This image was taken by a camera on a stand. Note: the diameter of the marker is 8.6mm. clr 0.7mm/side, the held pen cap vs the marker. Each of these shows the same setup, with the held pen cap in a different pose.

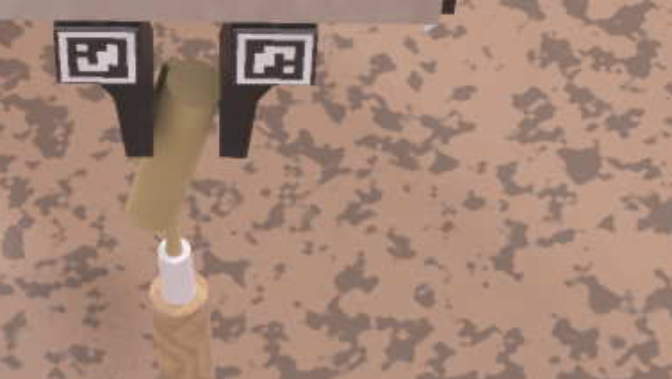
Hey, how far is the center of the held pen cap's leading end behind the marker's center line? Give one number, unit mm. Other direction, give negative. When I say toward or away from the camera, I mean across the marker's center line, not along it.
1.2
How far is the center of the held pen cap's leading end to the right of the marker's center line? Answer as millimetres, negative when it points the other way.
-4.0
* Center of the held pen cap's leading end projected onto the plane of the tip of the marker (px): [153, 219]

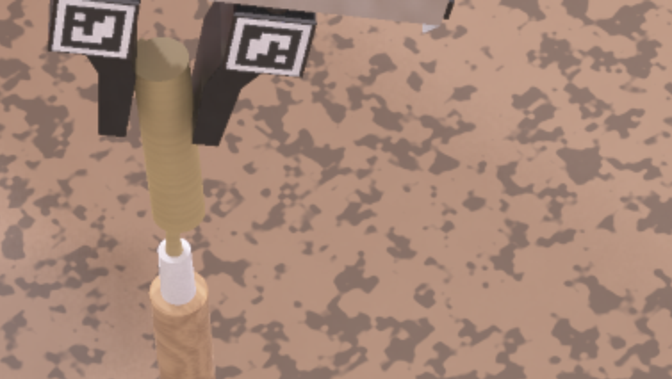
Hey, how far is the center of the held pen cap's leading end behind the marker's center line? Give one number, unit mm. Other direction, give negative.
-0.6
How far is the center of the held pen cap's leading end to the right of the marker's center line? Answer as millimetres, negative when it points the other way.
2.0
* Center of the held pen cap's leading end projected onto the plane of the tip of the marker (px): [179, 223]

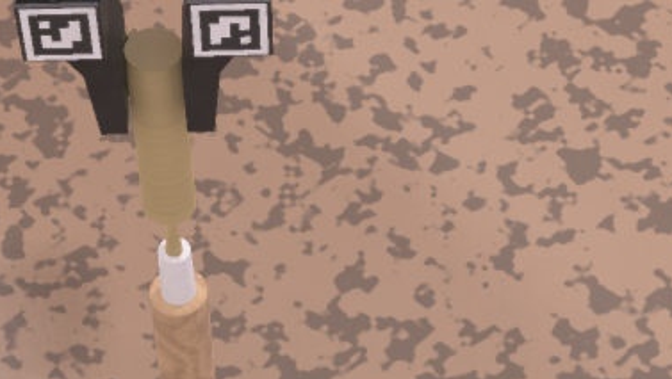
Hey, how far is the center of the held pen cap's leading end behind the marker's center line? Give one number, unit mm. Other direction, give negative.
0.0
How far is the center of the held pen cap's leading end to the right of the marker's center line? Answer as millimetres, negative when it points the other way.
0.0
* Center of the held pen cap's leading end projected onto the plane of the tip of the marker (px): [171, 221]
